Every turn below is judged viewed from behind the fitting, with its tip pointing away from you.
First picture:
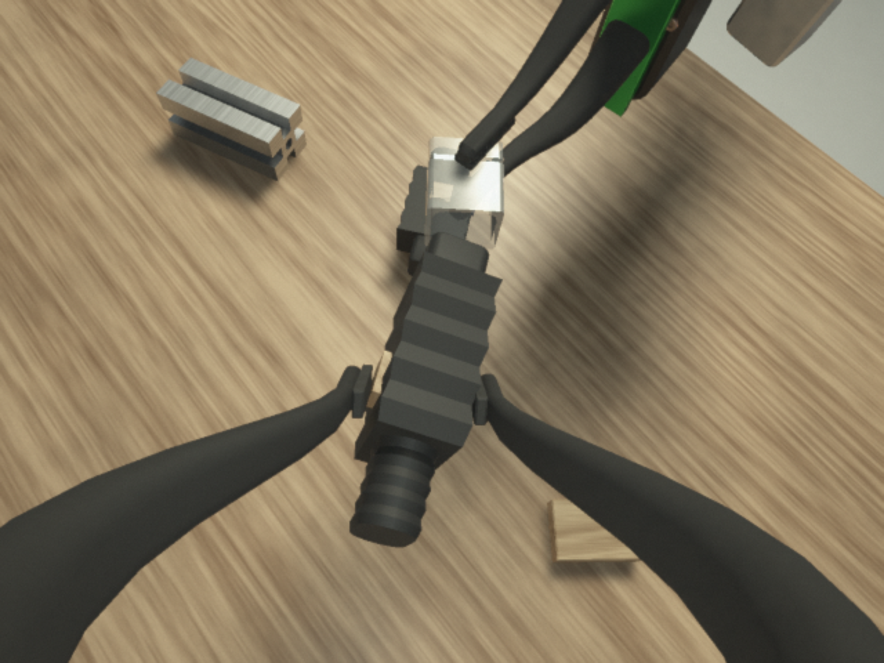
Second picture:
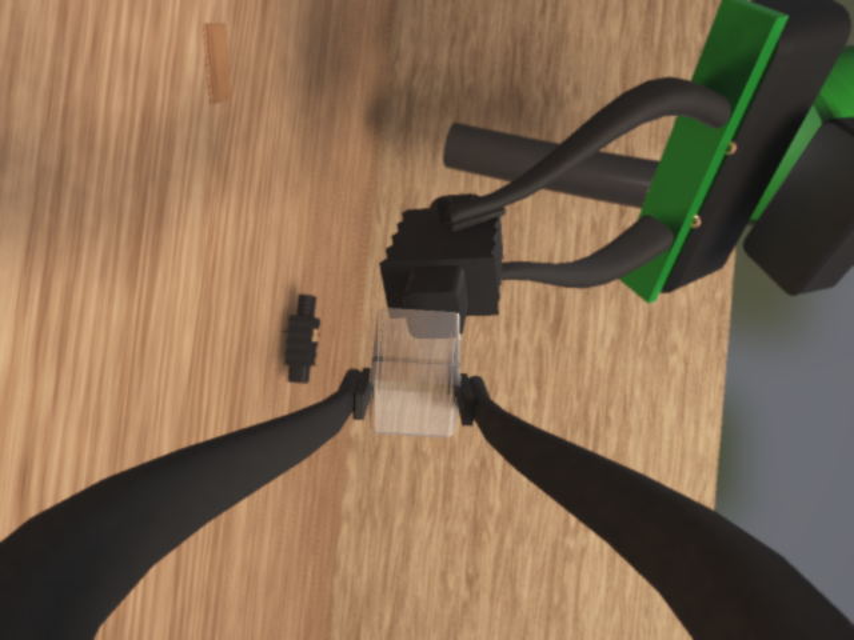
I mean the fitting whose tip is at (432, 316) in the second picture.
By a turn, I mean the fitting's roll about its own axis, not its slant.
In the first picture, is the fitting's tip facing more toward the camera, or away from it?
away

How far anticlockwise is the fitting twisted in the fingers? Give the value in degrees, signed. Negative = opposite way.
-13

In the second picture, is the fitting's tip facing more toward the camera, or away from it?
toward

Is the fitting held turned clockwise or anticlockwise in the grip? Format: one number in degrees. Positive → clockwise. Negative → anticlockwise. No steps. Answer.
13
